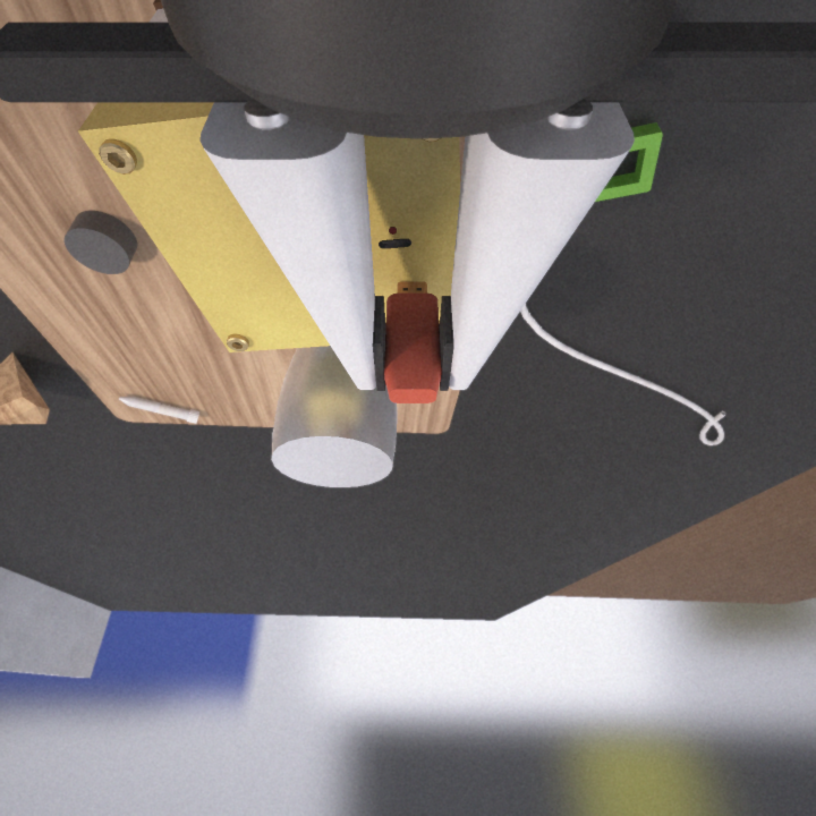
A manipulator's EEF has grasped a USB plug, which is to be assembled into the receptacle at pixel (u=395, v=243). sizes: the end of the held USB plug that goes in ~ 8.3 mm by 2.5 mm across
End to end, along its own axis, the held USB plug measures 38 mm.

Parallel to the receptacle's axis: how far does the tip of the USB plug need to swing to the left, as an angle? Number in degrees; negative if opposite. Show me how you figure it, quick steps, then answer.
Tip at x=412, y=284
30 mm back along its center line: x=412, y=370
If it were straight, that would be at x=412, y=371
The difference has a component of 0.7 px to the right
At about 4.08 px/mm, that's 0.7 / 4.08 = 0.2 mm
Its back end leans asin(0.2 / 30) = 0° that way
Answer: 0
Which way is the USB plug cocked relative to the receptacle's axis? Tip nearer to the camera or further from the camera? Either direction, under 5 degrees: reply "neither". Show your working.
If it were straight, the USB plug would be seen about 44° from end-on
It's seen about 43° from end-on
Its back end leans 44 - 43 = 1° nearer to the camera, so its tip points further from the camera
Answer: neither
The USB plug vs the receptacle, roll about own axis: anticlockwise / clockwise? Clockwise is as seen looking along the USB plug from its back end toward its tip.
Clockwise
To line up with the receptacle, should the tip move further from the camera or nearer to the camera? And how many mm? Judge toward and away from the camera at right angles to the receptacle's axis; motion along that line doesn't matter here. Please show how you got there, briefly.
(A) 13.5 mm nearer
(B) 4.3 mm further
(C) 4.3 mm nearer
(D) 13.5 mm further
Tip at x=412, y=284, receptacle at x=395, y=243
Gap along the axis ≈ 0.2 mm
Pushed straight in, it lands at x=412, y=283
Its miss has a component of 39.6 px further from the camera
Scale that way ≈ 2.94 px/mm
Offset = 39.6 / 2.94 = 13.5 mm
Answer: A
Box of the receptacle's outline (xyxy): [378, 238, 411, 249]
